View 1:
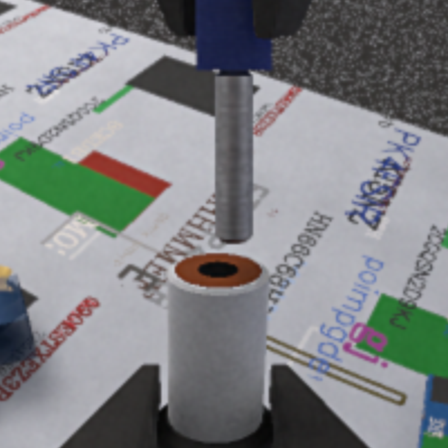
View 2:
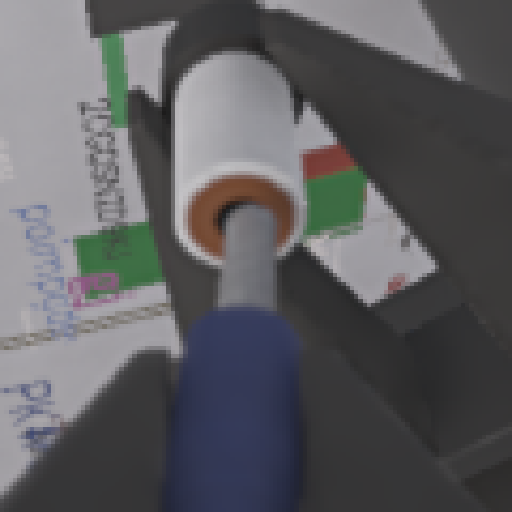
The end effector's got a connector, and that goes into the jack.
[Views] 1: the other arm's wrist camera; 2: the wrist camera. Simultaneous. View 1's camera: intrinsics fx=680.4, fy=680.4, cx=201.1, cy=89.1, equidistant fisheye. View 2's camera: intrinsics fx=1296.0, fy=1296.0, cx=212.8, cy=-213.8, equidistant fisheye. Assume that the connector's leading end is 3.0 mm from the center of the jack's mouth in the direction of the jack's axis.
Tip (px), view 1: x=233, y=240
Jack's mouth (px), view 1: x=218, y=269
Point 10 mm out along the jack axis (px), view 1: x=219, y=179
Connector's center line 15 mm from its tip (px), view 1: x=234, y=99
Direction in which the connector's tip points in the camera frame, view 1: [0.00, 1.00, 0.01]
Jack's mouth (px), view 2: x=241, y=219
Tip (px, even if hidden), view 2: x=252, y=223
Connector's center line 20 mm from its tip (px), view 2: x=240, y=370
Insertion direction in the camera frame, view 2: [-0.02, -0.28, 0.96]
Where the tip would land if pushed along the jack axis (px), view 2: x=250, y=202
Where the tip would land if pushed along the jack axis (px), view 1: x=232, y=266
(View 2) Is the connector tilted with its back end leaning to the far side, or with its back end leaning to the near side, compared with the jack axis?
Near side
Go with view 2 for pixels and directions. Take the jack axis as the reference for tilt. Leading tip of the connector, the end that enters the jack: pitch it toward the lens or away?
Toward the lens
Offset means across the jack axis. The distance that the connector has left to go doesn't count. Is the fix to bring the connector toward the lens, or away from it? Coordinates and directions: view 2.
Away from the lens, 1.6 mm.
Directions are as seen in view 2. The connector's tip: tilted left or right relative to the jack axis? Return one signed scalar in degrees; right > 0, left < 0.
4
